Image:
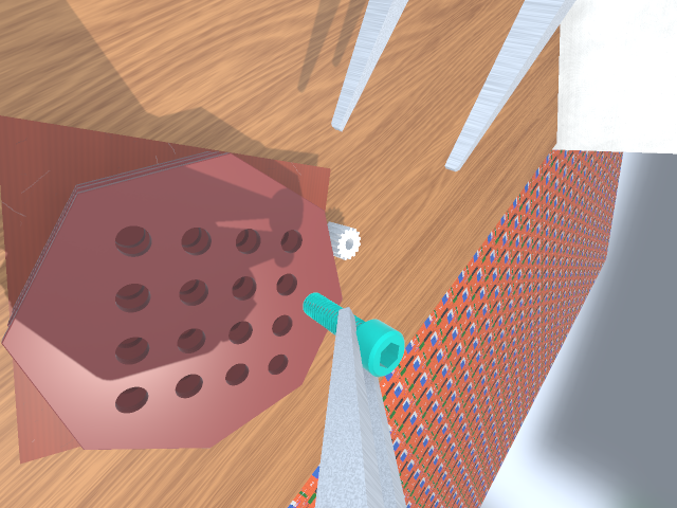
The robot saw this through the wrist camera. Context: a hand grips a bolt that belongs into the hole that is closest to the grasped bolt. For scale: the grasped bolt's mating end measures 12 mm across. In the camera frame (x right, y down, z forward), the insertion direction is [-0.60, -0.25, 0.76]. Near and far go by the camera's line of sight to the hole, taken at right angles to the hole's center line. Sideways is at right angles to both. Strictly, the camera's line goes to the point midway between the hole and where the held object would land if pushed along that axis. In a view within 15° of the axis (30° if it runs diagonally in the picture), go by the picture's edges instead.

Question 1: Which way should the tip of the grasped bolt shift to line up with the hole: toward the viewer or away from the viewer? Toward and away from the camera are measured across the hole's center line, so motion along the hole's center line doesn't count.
away
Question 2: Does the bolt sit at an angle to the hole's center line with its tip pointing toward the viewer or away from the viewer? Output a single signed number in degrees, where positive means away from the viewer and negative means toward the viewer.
0
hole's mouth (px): (287, 284)
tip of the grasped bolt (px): (312, 303)
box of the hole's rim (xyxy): [276, 273, 297, 295]
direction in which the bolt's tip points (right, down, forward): [-0.60, -0.26, 0.76]
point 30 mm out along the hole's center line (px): (316, 304)
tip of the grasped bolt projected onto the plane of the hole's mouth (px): (282, 283)
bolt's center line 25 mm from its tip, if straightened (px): (344, 324)
